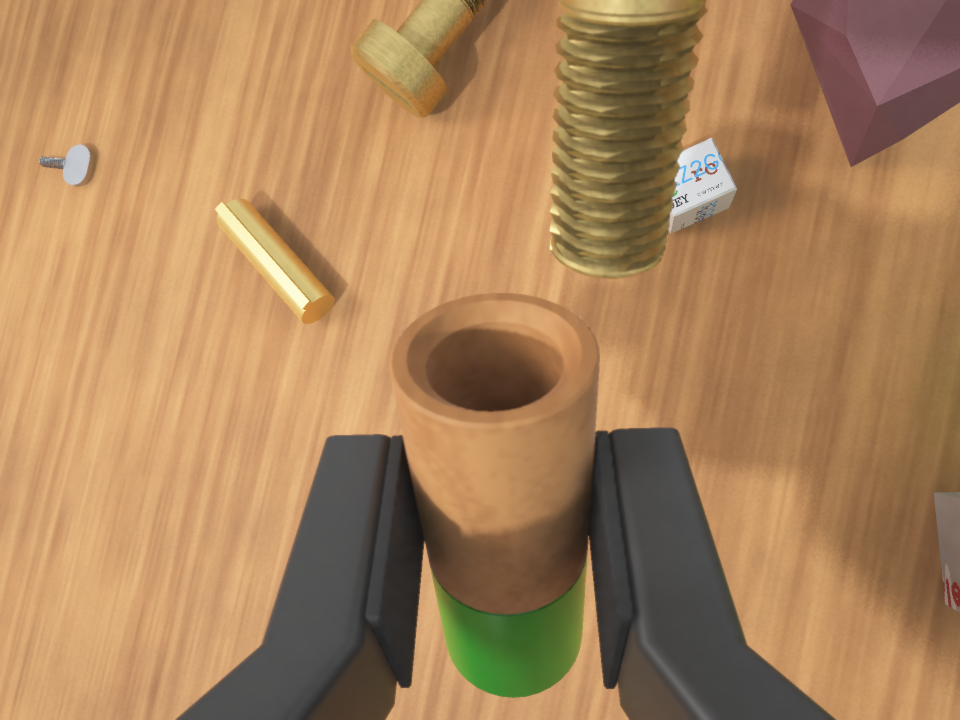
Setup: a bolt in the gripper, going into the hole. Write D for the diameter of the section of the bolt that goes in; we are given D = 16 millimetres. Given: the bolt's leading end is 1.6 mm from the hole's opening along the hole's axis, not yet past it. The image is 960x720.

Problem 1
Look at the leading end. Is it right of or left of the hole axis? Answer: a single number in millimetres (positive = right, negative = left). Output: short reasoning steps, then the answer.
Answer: Leading end at [606, 248], hole at [493, 350]
Gap along the axis ≈ 1.6 mm
Pushed straight in, it lands at [605, 258]
Its miss has a component of 111.2 px right
Scale that way ≈ 7.83 px/mm
Offset = 111.2 / 7.83 = 14.2 mm
Final answer: 14.2
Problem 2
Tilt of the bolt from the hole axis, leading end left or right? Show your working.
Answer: Leading end at [606, 248]
20 mm back along its center line: [621, 102]
If it were straight, that would be at [615, 100]
The difference has a component of 4.8 px right
At about 8.66 px/mm, that's 4.8 / 8.66 = 0.6 mm
Its back end leans asin(0.6 / 20) = 2° that way, so its leading end points left
Final answer: Left
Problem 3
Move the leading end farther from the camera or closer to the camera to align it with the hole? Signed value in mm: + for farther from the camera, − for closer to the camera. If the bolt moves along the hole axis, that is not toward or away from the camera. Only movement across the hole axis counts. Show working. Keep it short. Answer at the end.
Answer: Leading end at [606, 248], hole at [493, 350]
Gap along the axis ≈ 1.6 mm
Pushed straight in, it lands at [605, 258]
Its miss has a component of 90.3 px farther from the camera
Scale that way ≈ 4.48 px/mm
Offset = 90.3 / 4.48 = 20.2 mm
Final answer: -20.2
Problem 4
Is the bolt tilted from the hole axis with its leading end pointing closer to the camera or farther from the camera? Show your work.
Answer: Leading end at [606, 248]
20 mm back along its center line: [621, 102]
If it were straight, that would be at [615, 100]
The difference has a component of 1.6 px closer to the camera
At about 3.0 px/mm, that's 1.6 / 3.0 = 0.5 mm
Its back end leans asin(0.5 / 20) = 1° that way, so its leading end points farther from the camera
Final answer: Farther
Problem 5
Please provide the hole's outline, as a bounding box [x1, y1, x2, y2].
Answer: [423, 309, 564, 398]
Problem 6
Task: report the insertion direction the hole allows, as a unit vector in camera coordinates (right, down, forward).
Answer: [0.07, 0.76, 0.64]
